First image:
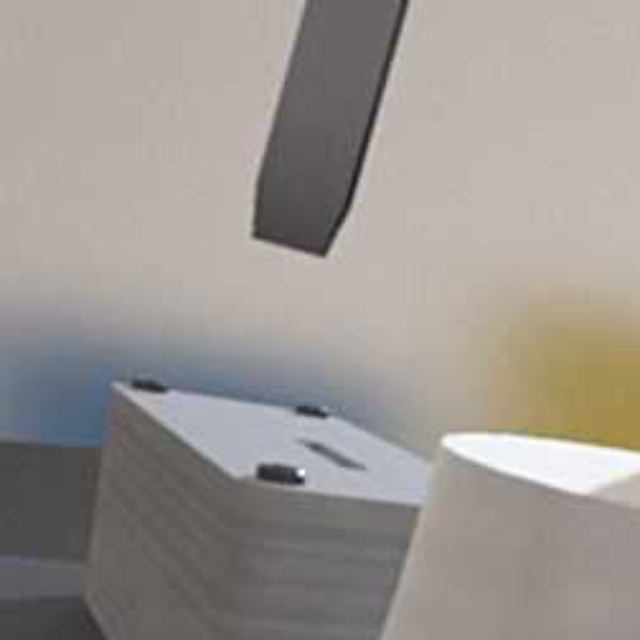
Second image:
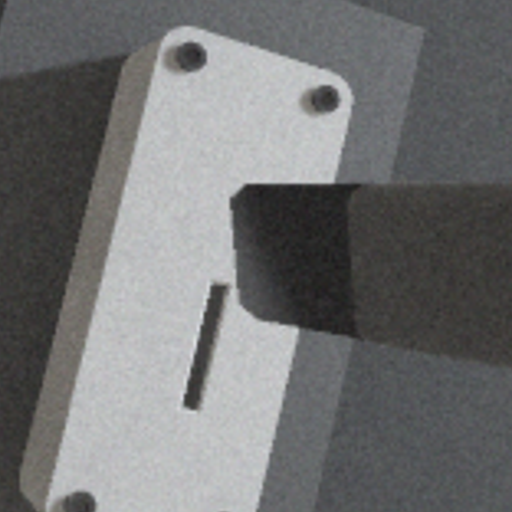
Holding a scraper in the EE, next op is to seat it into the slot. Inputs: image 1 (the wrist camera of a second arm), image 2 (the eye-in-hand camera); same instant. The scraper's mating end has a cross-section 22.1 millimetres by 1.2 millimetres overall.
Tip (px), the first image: (287, 248)
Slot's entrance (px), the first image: (330, 454)
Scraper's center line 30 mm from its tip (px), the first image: (344, 43)
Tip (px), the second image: (235, 250)
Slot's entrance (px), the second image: (204, 346)
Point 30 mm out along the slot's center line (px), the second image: (249, 357)
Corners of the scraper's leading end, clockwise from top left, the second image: (229, 199), (233, 198), (241, 301), (238, 302)
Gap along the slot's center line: 26.6 mm
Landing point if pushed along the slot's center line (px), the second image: (197, 250)
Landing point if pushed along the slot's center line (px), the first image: (260, 430)
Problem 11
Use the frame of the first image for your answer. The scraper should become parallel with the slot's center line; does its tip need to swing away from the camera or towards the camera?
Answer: Away
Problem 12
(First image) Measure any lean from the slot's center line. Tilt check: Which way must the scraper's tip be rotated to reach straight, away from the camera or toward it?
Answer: The tip must be rotated 2° away from the camera.
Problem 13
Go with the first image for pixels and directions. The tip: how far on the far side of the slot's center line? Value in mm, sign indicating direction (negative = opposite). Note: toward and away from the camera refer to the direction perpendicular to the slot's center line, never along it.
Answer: 14.8
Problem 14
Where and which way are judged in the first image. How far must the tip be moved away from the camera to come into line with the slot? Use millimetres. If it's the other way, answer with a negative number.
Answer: -14.8
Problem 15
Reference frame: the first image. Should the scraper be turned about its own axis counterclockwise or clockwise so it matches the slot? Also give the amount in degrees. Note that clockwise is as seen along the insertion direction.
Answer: Clockwise, 19°
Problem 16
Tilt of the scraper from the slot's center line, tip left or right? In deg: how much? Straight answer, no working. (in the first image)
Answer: Left, 7°
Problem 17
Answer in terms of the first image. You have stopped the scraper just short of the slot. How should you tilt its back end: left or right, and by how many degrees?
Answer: Left, 7°
